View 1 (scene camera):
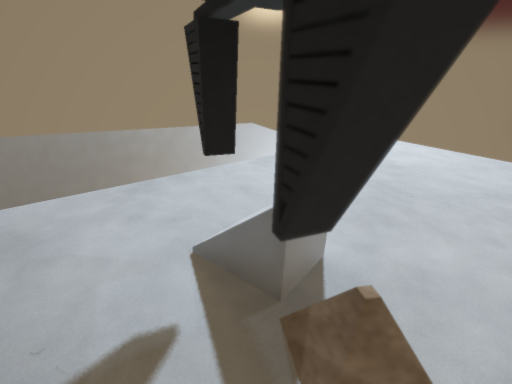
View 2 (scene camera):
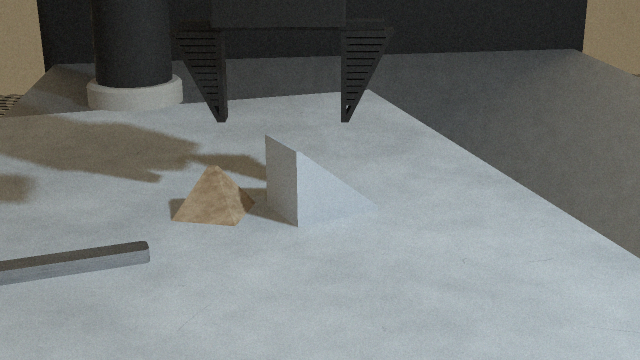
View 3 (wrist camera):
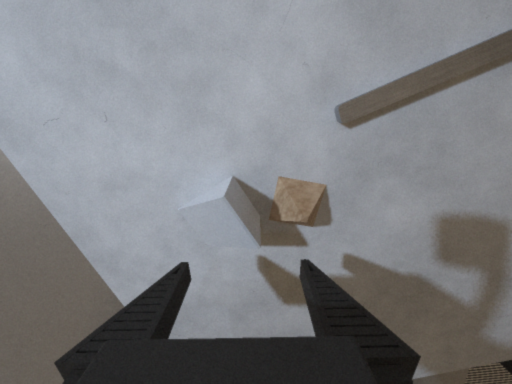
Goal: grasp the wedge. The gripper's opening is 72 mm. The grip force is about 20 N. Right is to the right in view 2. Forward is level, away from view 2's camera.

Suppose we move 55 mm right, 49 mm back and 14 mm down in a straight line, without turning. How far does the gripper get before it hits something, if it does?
About 37 mm
